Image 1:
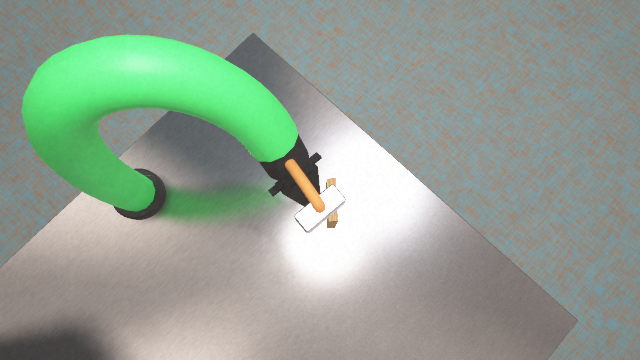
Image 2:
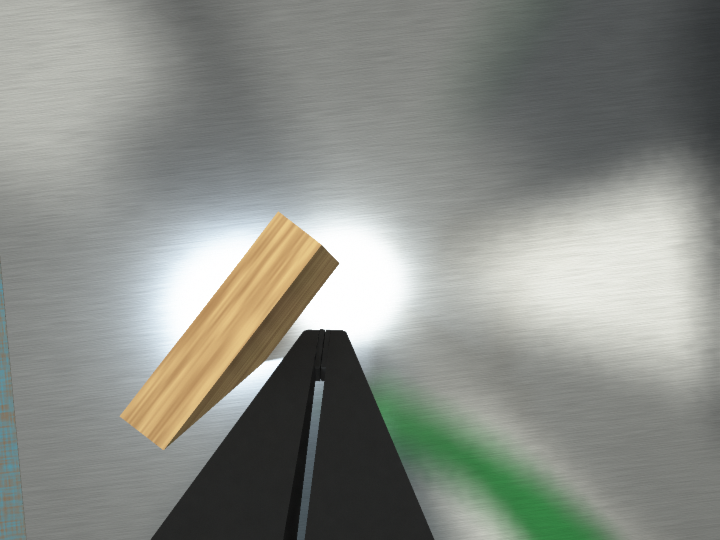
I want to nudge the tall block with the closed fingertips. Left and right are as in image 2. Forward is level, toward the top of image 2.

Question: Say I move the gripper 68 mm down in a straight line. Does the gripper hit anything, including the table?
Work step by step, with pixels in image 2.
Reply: Path of the gripper's tip: (325, 335) to (335, 317)
Height above the table: 87 mm to 18 mm
Nothing is in the way.
Answer: No
